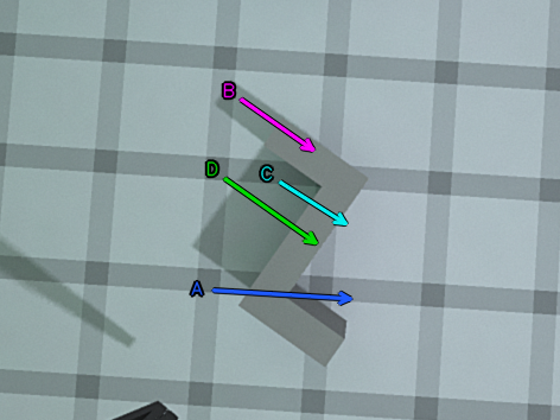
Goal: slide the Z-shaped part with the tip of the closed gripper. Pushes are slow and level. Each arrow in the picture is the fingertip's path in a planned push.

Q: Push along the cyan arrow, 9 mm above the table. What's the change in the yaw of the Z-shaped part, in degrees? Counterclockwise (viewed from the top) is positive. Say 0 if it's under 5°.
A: -31
